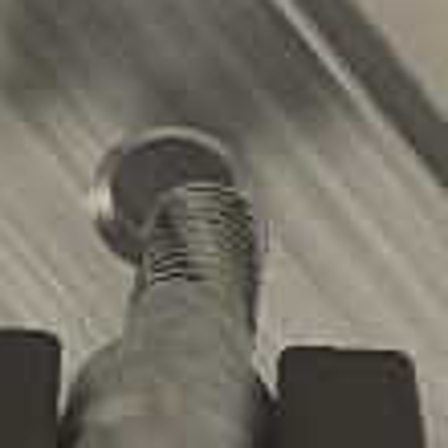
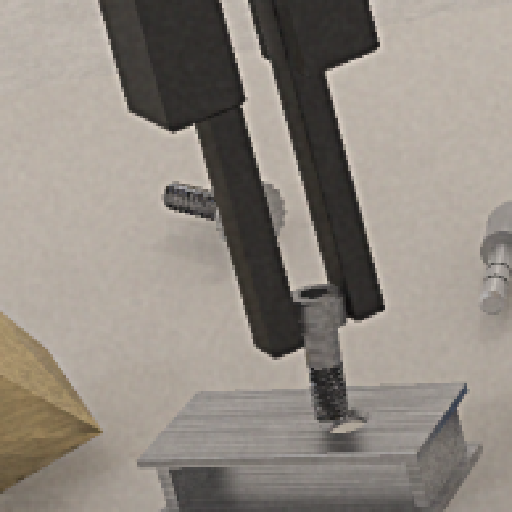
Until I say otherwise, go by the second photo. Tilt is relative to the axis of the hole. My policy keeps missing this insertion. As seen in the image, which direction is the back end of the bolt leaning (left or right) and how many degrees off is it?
Right, 6 degrees
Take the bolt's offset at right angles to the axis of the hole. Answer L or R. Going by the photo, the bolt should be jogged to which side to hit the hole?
R
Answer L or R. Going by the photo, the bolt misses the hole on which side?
L
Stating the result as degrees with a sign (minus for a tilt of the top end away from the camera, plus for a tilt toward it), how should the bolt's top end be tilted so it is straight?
+3°
